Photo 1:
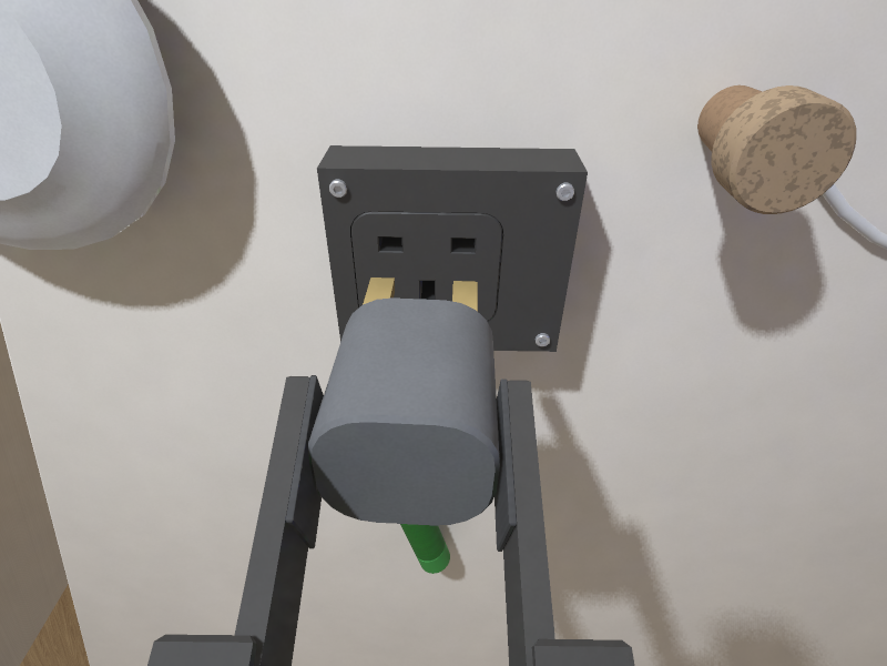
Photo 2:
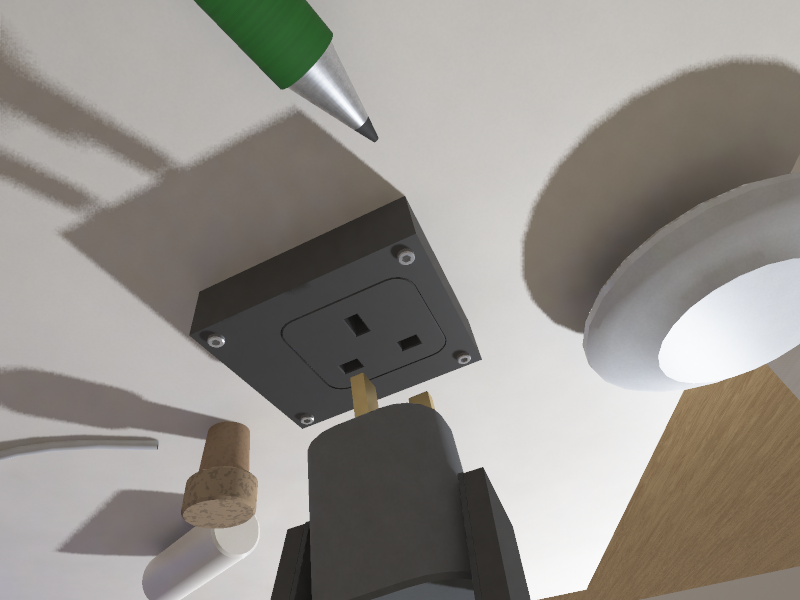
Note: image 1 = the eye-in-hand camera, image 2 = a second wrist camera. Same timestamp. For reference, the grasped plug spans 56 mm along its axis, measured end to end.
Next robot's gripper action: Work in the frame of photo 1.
It's lined up and straight, so guide it straight in.
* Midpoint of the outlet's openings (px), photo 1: (427, 272)
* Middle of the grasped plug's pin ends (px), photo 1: (424, 313)
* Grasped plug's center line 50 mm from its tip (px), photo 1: (406, 454)
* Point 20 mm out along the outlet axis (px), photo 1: (424, 308)
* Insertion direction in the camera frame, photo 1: [0.02, -0.60, 0.80]
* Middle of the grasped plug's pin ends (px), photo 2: (374, 394)
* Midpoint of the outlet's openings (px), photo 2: (367, 339)
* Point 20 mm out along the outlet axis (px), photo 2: (373, 388)
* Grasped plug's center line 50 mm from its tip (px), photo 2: (403, 581)
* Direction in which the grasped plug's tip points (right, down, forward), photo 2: [-0.17, -0.67, 0.72]
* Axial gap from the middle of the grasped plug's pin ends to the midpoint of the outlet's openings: 0.0221 m
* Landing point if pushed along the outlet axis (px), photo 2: (366, 338)
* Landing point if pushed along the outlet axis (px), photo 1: (427, 273)
